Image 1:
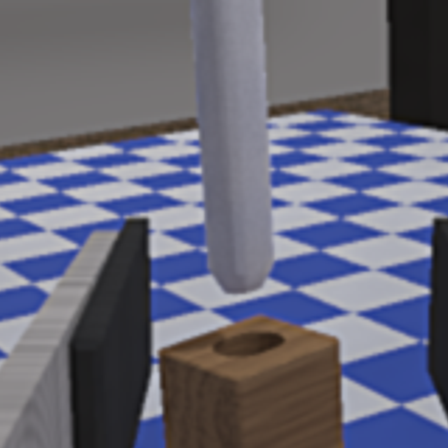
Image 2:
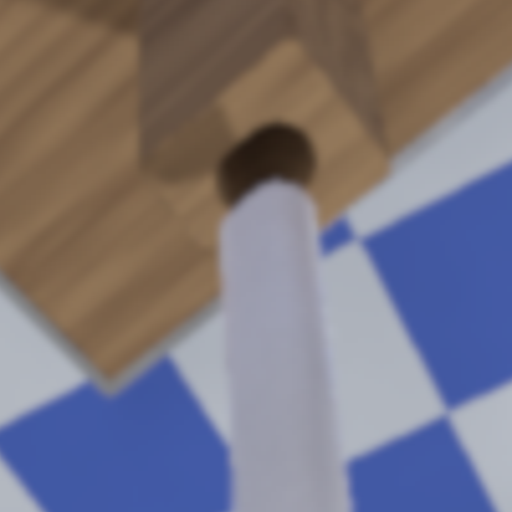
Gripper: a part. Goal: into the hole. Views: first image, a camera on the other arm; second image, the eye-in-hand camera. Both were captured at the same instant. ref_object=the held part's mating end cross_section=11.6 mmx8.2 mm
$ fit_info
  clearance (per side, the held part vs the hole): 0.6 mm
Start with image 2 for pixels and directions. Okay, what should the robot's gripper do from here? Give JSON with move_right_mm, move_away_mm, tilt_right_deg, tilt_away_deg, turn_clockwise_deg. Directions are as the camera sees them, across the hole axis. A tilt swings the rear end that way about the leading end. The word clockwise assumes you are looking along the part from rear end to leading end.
{"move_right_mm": 0.4, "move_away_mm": 0.4, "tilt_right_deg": 0, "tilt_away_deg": -1, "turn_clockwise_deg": 0}
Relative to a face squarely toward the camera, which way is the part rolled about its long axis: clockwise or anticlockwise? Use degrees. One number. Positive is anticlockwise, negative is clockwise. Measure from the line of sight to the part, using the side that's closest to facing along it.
+34
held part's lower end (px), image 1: (242, 288)
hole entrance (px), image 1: (248, 343)
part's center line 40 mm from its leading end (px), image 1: (228, 38)
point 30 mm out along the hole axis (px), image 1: (238, 163)
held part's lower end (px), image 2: (265, 209)
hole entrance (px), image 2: (265, 171)
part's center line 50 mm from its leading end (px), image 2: (288, 479)
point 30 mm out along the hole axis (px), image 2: (278, 310)
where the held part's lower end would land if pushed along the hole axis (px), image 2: (262, 168)
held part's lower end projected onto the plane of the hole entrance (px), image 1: (246, 343)
